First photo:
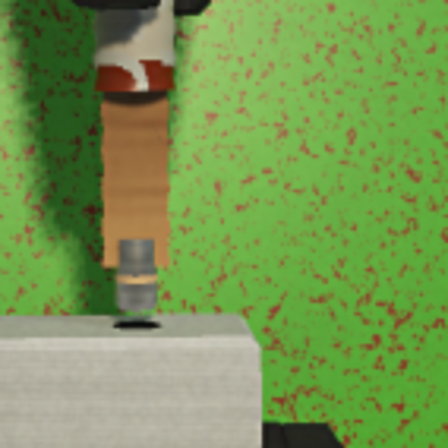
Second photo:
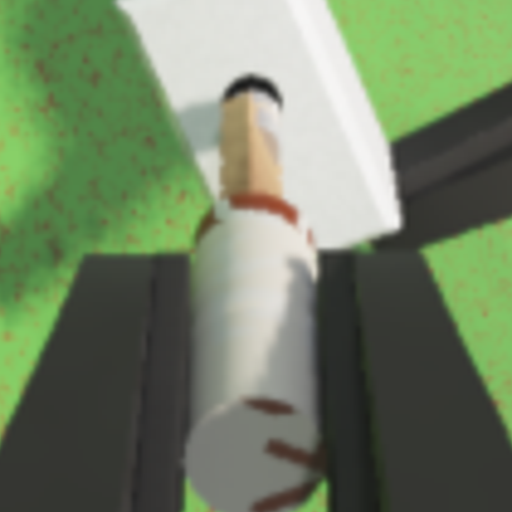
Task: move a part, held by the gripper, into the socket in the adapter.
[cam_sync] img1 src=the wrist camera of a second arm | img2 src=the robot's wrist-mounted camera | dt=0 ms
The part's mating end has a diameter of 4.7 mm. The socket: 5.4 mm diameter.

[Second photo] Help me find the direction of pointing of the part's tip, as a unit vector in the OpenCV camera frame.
[0.00, -0.24, 0.97]

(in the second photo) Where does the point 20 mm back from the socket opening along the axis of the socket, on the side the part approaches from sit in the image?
(252, 212)

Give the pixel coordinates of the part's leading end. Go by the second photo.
(251, 111)

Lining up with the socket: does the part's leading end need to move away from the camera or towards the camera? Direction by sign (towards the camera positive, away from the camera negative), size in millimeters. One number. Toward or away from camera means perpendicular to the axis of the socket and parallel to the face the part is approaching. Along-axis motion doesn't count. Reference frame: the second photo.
0.0

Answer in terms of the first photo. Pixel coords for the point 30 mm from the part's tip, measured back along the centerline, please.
(134, 33)

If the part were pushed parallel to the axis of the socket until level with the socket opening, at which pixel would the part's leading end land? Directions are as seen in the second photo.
(251, 102)

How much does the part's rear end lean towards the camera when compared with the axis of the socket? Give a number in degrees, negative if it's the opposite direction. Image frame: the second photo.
0

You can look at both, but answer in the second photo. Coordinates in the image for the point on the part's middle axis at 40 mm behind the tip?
(254, 370)

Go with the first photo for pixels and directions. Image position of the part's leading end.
(136, 308)

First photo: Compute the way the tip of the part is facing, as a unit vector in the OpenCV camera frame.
[0.01, 1.00, 0.01]

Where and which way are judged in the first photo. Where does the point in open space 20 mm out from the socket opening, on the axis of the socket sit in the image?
(135, 142)

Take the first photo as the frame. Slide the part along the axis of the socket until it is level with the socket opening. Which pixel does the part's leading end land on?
(137, 325)

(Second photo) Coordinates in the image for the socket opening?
(251, 102)

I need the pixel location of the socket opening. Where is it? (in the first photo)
(137, 325)

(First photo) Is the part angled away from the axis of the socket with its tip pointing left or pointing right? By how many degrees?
0°
